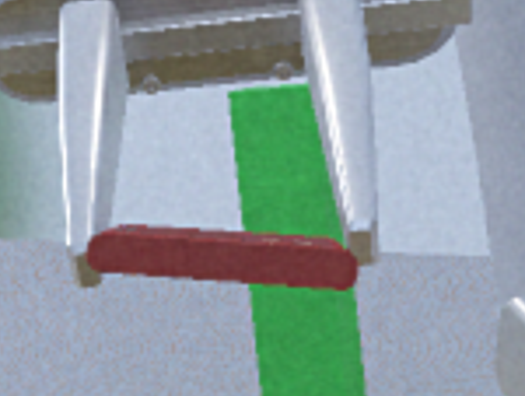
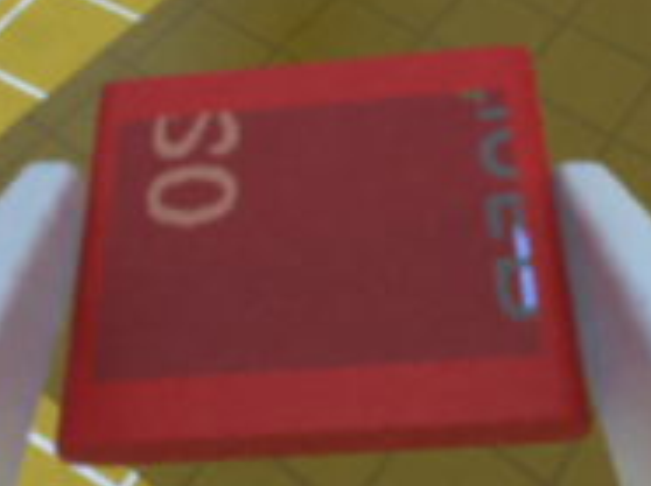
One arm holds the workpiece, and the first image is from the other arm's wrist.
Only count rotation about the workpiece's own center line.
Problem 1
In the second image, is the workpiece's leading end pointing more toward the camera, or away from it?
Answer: away
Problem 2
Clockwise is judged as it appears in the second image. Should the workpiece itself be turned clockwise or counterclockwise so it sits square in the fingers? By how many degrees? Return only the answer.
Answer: 8.7° clockwise
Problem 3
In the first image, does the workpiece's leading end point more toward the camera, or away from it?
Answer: toward
